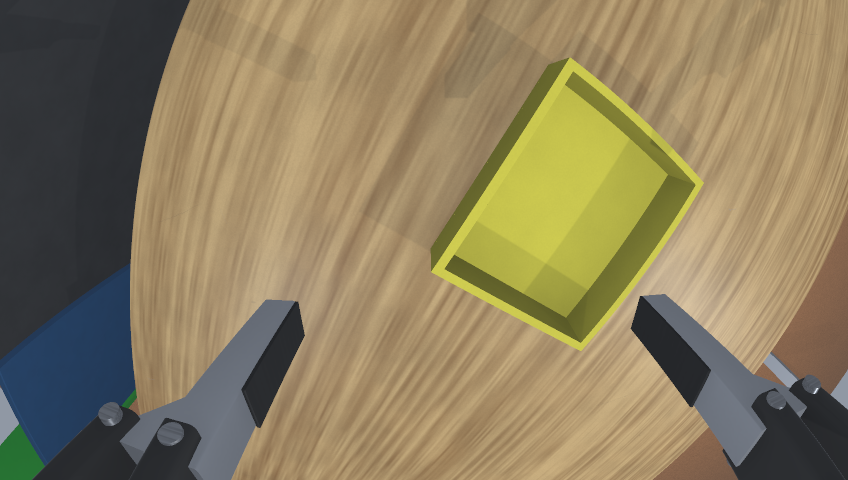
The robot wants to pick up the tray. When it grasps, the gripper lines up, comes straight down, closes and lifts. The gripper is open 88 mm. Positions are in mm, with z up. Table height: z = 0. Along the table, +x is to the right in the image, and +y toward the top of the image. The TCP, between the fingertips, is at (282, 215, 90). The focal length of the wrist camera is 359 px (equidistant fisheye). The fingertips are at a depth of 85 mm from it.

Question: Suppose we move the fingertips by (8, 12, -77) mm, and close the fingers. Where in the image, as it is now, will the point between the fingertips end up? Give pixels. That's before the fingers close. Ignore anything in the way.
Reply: (475, 197)

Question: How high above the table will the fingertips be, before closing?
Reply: 13 mm

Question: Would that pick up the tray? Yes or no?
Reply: Yes

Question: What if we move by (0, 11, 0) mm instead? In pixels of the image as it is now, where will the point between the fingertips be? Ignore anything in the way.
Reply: (481, 282)

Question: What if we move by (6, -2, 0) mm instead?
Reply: (500, 327)
